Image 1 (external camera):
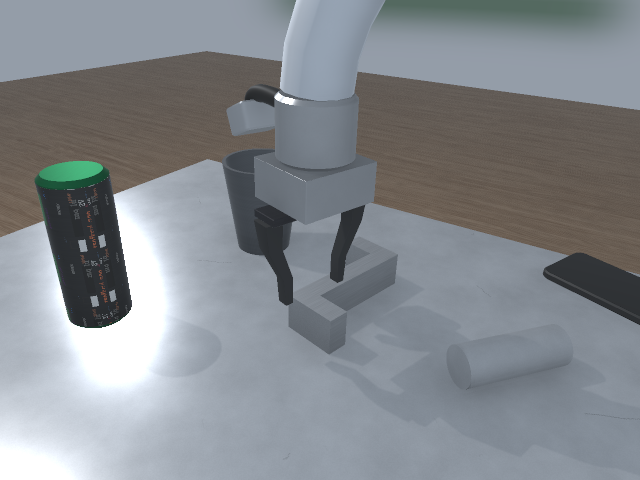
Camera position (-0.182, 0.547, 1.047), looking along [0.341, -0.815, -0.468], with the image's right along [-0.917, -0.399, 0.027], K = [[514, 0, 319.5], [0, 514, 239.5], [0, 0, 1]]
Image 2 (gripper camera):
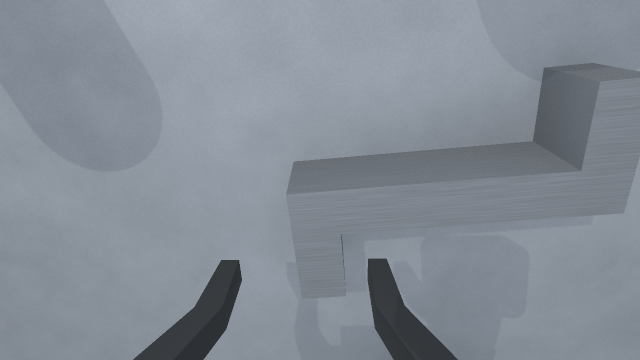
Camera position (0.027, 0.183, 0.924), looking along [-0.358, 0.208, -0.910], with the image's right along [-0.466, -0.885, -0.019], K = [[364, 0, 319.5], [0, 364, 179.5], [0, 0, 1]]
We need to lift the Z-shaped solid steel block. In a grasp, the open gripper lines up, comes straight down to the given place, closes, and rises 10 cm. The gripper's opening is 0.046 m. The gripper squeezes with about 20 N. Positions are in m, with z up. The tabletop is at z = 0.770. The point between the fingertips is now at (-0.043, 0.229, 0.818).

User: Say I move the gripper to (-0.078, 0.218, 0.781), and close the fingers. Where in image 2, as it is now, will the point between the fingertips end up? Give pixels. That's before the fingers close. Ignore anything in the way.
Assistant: (363, 265)

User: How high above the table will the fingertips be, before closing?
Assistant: 0.011 m

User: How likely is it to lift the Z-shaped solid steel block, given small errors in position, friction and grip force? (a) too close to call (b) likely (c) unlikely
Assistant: c
